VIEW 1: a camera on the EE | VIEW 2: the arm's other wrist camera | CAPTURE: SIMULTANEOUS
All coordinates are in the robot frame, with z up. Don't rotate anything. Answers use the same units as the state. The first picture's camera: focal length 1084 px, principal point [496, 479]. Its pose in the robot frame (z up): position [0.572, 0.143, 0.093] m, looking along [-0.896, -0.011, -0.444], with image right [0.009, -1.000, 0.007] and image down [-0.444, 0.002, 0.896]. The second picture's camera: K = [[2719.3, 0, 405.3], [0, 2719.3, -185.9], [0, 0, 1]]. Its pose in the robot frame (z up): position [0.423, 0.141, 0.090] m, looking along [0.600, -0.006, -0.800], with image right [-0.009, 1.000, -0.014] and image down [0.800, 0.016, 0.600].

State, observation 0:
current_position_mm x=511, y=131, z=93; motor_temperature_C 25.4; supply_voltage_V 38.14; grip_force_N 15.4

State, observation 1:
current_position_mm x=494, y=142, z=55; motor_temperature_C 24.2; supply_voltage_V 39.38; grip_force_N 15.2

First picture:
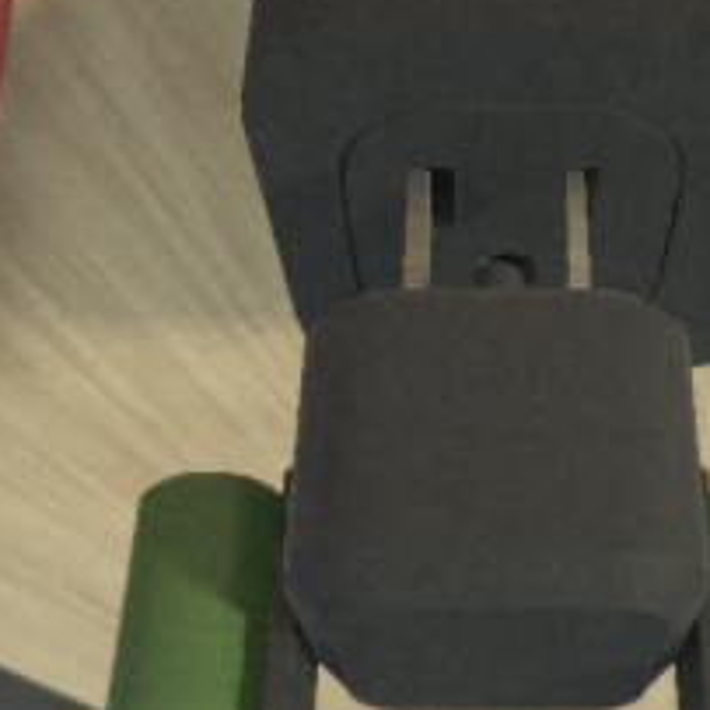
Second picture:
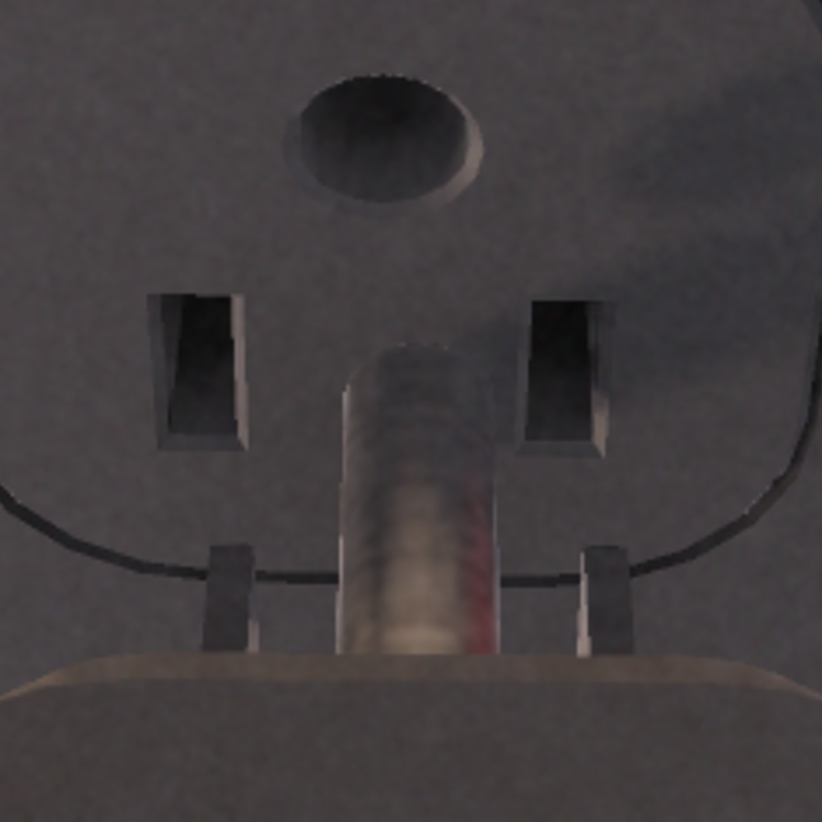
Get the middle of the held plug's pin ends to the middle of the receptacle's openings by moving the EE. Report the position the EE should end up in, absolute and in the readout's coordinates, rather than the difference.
x=488, y=141, z=50
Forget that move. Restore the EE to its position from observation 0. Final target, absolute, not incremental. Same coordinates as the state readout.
x=511, y=131, z=93
